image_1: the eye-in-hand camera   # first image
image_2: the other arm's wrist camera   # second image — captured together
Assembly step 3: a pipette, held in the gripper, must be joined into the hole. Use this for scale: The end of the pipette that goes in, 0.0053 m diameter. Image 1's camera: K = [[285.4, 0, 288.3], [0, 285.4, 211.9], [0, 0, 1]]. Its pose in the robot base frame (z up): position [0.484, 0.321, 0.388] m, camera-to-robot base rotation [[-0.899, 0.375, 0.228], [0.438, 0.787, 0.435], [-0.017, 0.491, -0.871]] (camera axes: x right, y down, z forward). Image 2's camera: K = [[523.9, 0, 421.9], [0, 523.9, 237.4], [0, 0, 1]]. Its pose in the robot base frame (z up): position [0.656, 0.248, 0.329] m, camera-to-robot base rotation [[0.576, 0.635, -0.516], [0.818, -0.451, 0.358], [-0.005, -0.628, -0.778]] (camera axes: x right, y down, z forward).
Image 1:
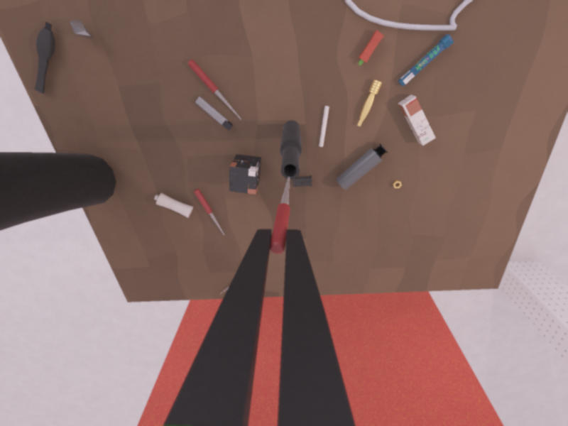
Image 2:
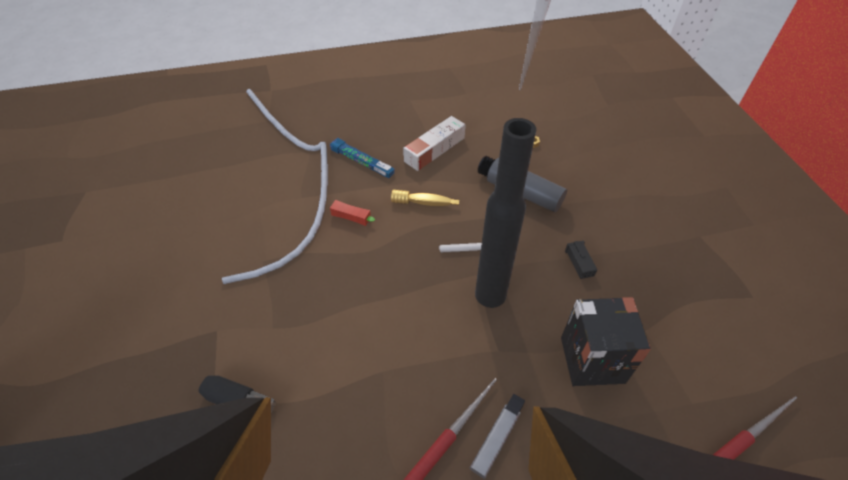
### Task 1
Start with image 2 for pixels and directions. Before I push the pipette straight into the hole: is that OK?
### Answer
No. Swing the pipette's back end 4.7 degrees left, pivoting on its tip. Move the pipette 3 mm right. Then slide it straight in.

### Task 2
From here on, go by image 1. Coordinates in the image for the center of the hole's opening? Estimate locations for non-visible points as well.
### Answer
(290, 170)

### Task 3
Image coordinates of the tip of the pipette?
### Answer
(288, 177)

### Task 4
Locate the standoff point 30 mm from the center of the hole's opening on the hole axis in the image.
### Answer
(289, 185)

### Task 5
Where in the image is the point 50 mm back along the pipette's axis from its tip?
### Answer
(282, 214)

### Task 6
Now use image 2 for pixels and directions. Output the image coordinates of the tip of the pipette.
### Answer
(519, 89)

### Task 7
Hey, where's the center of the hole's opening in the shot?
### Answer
(520, 128)

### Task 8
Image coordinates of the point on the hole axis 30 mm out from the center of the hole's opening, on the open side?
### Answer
(529, 71)

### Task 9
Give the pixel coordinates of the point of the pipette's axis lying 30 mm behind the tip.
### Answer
(536, 26)

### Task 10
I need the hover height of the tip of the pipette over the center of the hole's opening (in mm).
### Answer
22 mm

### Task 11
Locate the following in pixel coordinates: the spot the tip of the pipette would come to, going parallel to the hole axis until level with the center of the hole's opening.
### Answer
(513, 129)

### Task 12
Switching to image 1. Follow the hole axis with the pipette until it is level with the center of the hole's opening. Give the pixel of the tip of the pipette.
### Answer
(289, 166)
